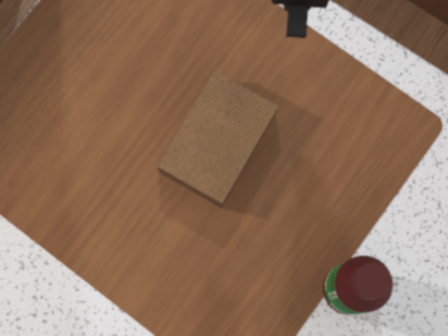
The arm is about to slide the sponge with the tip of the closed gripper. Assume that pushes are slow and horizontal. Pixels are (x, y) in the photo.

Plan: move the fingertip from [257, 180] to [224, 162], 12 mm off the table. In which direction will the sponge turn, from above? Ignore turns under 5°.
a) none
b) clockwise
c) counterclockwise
b
